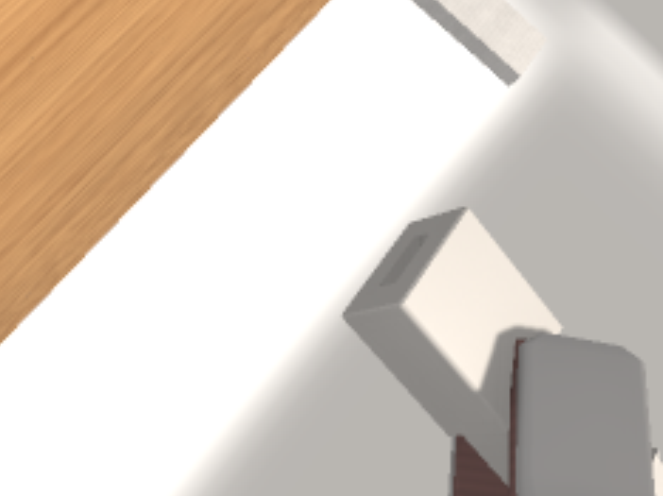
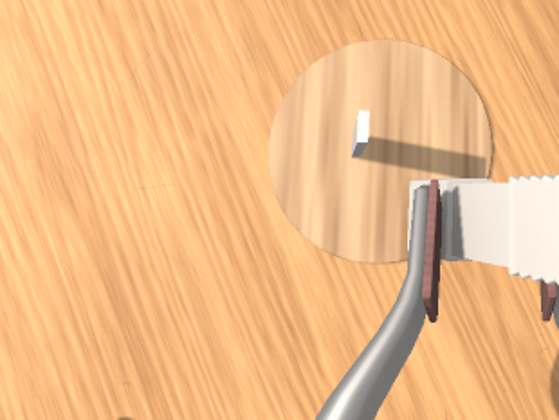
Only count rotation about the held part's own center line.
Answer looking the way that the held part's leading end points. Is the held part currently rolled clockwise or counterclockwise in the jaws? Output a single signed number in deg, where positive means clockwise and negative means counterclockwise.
0

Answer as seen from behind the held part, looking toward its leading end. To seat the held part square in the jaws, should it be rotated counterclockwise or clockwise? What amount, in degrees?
0°

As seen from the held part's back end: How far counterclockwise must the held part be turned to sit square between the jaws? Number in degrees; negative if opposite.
0
